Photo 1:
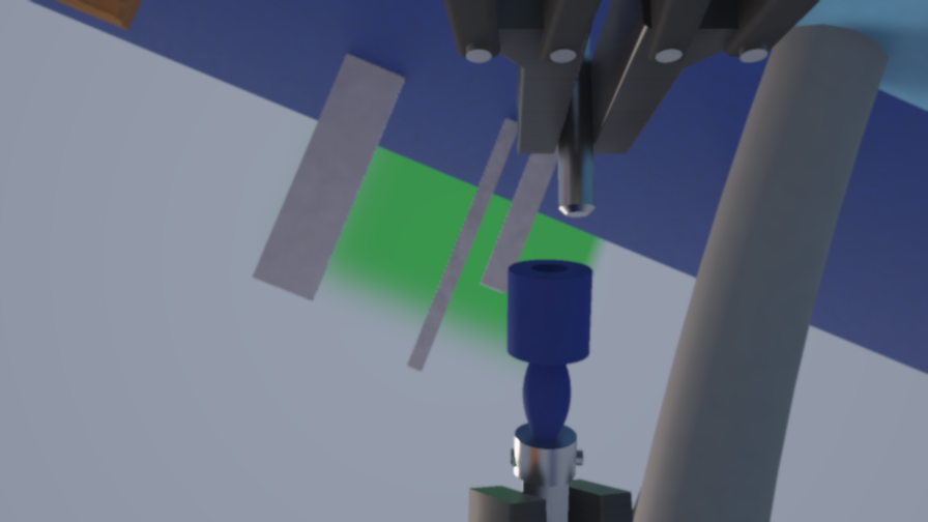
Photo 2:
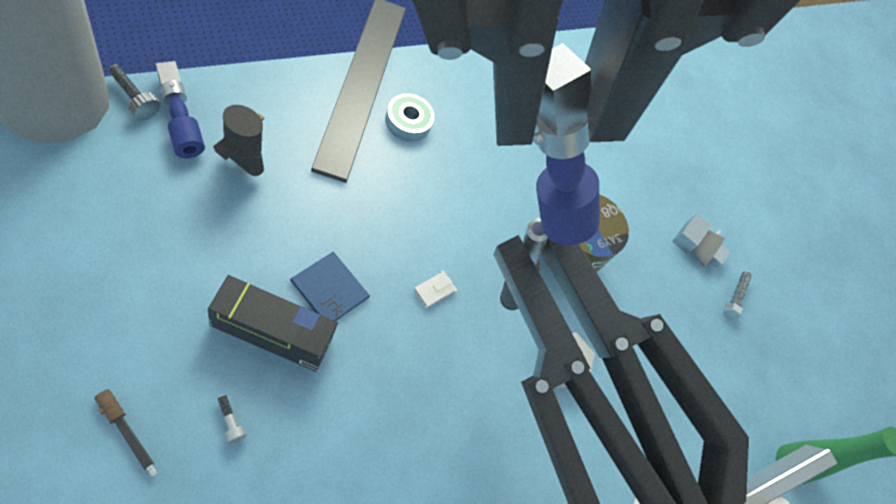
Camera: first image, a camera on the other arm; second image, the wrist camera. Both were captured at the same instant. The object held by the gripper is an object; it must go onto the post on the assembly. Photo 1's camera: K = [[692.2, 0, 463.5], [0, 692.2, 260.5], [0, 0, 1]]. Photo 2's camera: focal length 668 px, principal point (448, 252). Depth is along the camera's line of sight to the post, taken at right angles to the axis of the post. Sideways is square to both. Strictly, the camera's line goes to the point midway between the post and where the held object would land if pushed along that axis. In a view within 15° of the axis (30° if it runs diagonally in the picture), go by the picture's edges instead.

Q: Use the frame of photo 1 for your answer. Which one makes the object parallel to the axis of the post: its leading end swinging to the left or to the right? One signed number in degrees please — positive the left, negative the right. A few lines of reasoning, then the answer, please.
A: Leading end at (550, 267)
50 mm back along its center line: (544, 463)
If it were straight, that would be at (554, 490)
The difference has a component of 11.1 px to the left
At about 4.28 px/mm, that's 11.1 / 4.28 = 2.6 mm
Its back end leans asin(2.6 / 50) = 3° that way, so its leading end points to the right
Final answer: 3
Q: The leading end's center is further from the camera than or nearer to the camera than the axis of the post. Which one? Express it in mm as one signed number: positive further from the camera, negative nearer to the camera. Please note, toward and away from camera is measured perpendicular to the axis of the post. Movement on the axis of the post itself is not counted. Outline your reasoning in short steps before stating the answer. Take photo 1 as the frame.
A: Photo 1: leading end at (550, 267), post at (577, 214)
Photo 2: leading end at (570, 221), post at (539, 228)
Let g be the gap along the axis, d the offset away from photo 1's camera, and s the offset to the right in photo 1
s ≈ -6.7 mm
In photo 1 it looks 12.2 mm out along the axis: 0.97 g + 0.22 d = 12.2
In photo 2 it looks 8.8 mm across the axis (right is positive): -0.84 d - 0.54 s = 8.8
Solving: g = 14.0 mm, d = -6.2 mm
Final answer: -6.2
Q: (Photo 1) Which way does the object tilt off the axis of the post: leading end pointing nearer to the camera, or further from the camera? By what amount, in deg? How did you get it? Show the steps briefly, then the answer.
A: If it were straight, the object would be seen about 81° from end-on
It's seen about 103° from end-on
Its back end leans 103 - 81 = 22° further from the camera, so its leading end points nearer to the camera
Final answer: 22° nearer
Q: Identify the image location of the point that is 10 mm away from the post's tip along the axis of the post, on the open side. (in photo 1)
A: (578, 254)
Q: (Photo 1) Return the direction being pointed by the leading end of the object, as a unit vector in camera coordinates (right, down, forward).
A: [0.00, -0.98, -0.21]
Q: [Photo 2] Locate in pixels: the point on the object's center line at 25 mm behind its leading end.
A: (566, 175)
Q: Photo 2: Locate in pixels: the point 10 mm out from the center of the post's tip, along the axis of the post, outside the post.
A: (542, 221)
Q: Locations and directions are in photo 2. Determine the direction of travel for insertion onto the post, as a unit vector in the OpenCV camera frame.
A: [0.03, 0.22, 0.97]
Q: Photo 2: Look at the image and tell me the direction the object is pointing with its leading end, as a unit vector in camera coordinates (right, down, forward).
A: [0.20, 0.53, 0.83]
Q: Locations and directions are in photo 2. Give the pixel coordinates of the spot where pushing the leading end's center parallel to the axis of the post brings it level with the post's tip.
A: (564, 231)
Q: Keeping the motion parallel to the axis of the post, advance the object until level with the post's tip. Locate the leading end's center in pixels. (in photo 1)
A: (548, 209)
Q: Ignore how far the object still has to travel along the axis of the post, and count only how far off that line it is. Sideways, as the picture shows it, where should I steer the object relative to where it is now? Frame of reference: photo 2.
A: Further left
